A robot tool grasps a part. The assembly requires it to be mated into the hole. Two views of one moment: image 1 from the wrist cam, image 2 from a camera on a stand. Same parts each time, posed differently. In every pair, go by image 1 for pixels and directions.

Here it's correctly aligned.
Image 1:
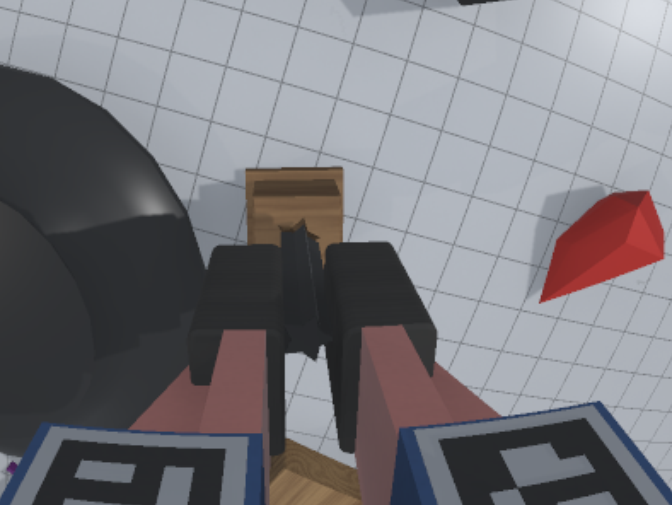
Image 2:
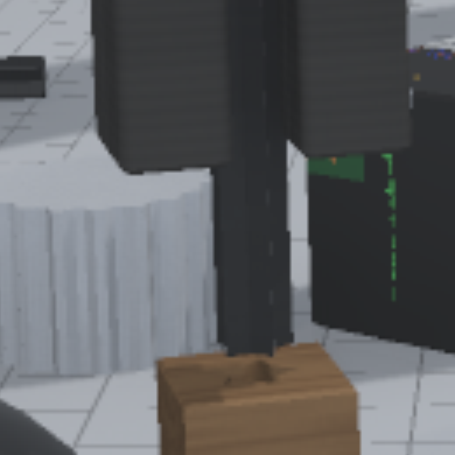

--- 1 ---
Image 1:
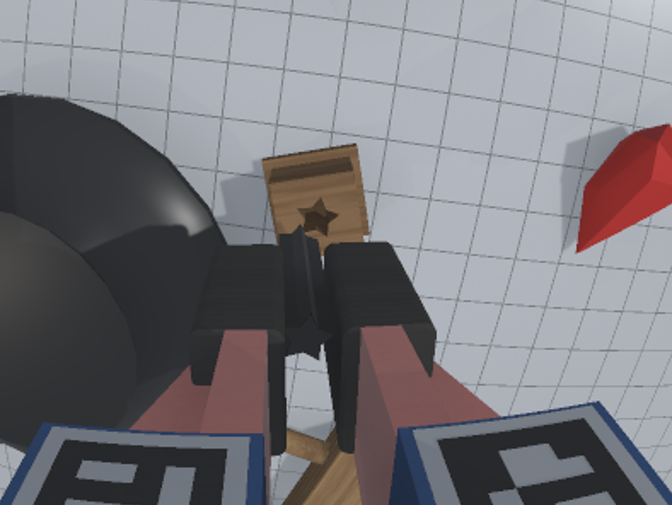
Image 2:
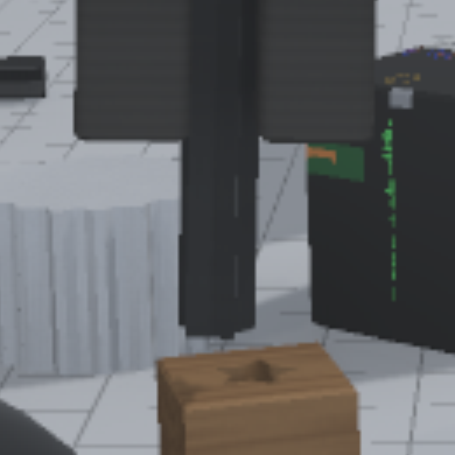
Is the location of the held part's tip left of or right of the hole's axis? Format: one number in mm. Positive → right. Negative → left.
-3.8
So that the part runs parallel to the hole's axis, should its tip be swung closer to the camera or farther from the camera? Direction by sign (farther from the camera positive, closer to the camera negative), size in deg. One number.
-1
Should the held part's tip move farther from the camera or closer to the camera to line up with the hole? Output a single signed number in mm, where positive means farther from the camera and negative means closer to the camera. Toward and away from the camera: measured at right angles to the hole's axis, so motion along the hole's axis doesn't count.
-3.2

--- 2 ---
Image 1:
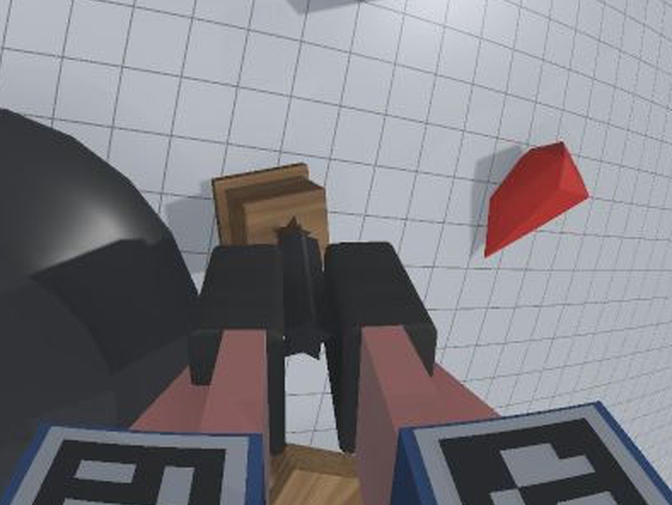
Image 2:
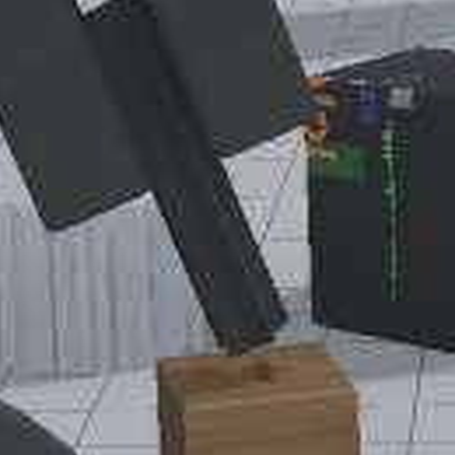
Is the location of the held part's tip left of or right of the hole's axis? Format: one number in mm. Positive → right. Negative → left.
0.1
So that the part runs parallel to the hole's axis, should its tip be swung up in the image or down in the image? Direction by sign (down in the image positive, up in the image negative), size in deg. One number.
2
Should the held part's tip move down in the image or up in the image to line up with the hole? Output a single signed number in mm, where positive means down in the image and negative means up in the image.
-0.1

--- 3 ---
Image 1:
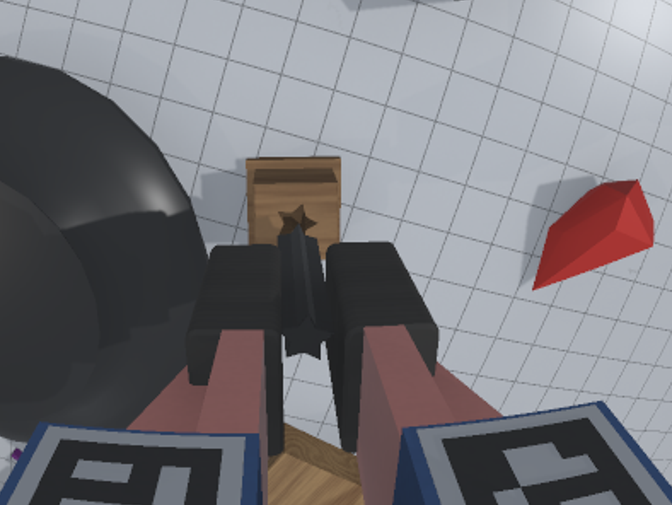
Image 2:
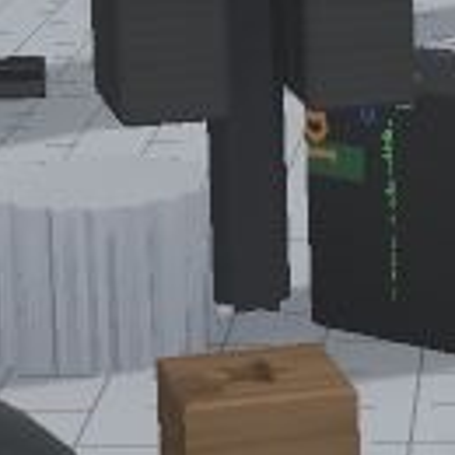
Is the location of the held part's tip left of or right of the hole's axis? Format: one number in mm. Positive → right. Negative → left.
-0.2
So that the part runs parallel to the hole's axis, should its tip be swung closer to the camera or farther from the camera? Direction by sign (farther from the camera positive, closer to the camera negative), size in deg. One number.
0
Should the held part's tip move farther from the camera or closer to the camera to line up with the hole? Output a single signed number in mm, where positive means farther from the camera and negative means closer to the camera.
-1.3

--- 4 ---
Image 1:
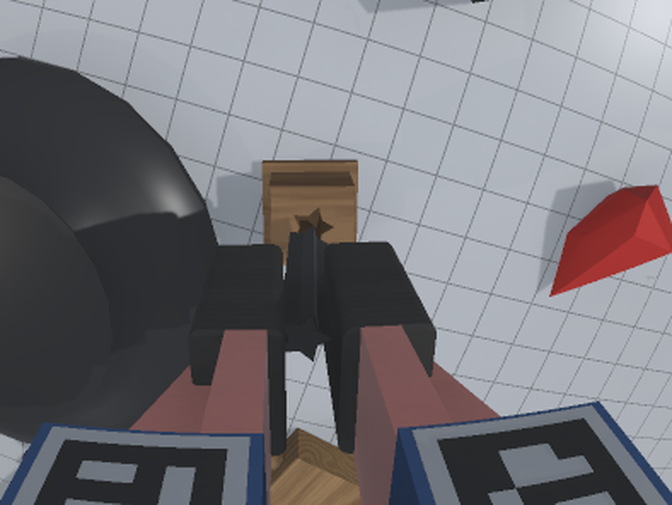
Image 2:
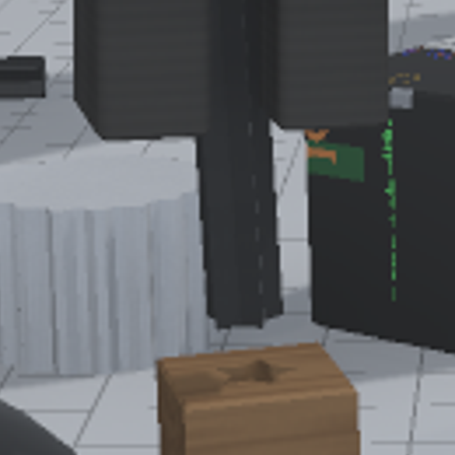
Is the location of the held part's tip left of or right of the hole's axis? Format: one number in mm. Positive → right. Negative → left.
-1.2
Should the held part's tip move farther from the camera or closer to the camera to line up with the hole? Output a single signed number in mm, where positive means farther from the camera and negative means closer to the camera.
-1.1

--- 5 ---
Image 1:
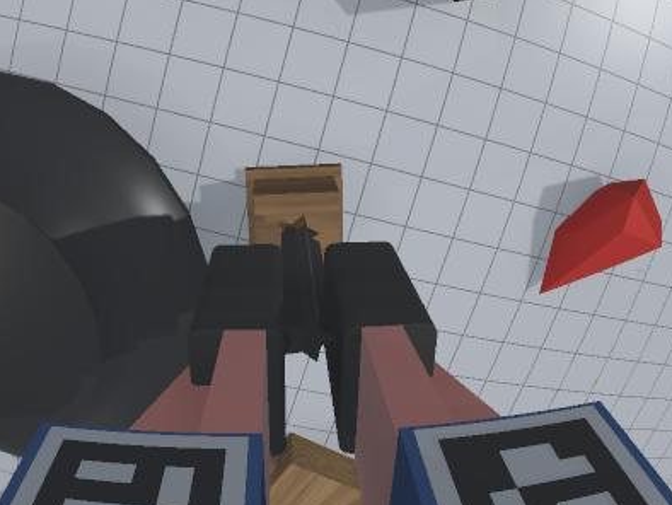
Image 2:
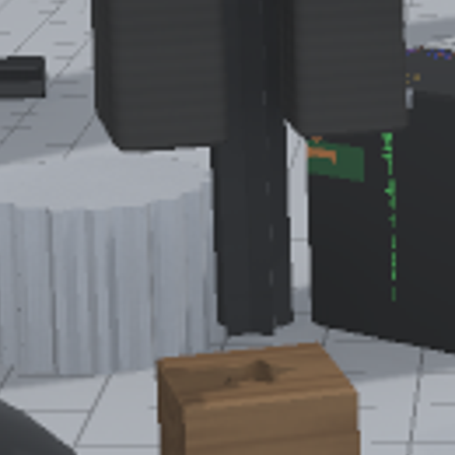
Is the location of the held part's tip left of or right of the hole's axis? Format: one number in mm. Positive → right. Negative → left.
0.1
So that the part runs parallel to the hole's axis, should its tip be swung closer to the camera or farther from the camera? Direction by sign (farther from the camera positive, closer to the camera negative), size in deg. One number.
0
